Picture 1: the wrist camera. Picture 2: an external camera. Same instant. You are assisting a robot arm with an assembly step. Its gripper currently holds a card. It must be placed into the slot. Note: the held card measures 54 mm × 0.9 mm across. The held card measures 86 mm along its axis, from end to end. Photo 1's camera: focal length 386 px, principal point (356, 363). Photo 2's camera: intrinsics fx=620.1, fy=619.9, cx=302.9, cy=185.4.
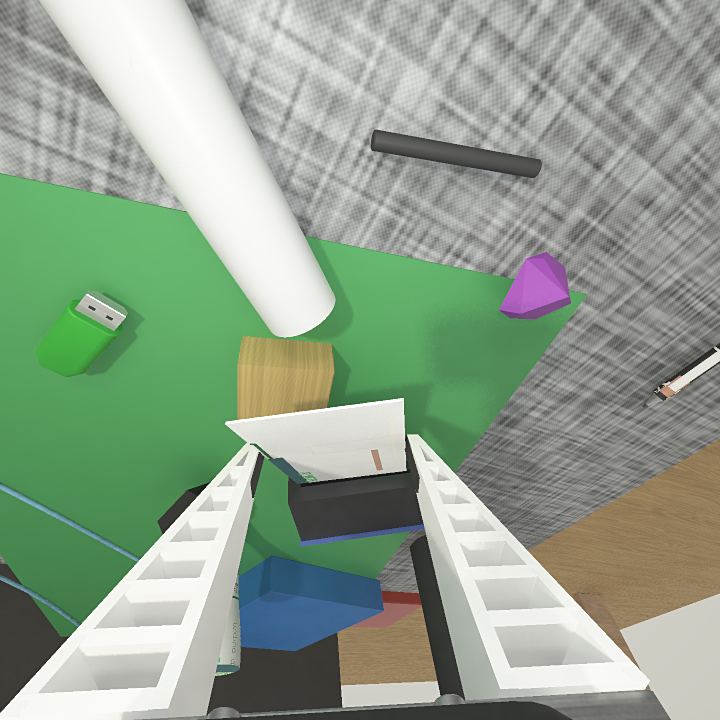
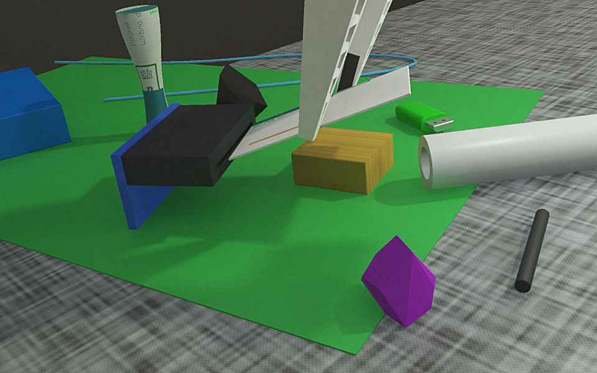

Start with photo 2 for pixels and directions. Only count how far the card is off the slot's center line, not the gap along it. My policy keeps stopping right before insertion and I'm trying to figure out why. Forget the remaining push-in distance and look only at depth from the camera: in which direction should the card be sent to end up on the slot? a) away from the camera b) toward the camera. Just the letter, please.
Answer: b

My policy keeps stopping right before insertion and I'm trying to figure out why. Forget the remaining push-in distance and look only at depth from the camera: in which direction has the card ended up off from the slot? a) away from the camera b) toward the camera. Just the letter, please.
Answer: a

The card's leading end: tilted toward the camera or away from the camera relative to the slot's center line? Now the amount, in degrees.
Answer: Away, 1.4°

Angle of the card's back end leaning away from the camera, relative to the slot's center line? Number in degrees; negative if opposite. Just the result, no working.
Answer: -1.4

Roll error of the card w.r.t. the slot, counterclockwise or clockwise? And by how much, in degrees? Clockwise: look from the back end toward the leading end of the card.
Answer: Clockwise, 3.1°

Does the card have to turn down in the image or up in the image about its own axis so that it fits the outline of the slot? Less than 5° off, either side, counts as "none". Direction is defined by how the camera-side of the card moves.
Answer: none

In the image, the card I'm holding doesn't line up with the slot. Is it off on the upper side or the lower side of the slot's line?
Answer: upper

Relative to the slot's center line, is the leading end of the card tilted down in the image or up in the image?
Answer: Down

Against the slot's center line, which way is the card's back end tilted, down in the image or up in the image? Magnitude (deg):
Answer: Up, 18.9°
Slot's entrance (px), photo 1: (356, 478)
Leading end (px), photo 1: (351, 476)
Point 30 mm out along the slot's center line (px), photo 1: (352, 441)
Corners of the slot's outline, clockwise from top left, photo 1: (301, 483), (409, 468), (410, 472), (301, 487)
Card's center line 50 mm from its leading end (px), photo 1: (333, 446)
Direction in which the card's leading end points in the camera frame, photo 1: [0.12, 0.48, 0.87]
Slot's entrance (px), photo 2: (235, 143)
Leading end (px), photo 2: (242, 140)
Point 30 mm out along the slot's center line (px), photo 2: (295, 143)
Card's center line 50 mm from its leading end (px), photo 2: (336, 106)
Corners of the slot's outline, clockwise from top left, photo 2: (251, 121), (252, 125), (217, 168), (216, 164)
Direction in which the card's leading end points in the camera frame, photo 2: [-0.91, 0.31, 0.27]
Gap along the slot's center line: 2.6 mm
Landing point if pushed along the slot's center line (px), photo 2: (237, 140)
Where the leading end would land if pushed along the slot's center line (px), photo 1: (351, 479)

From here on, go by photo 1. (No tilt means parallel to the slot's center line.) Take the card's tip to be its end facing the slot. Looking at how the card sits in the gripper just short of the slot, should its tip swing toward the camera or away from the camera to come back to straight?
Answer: Its tip should swing 18.1° toward the camera.

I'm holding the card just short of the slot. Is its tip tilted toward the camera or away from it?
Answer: Away from the camera.
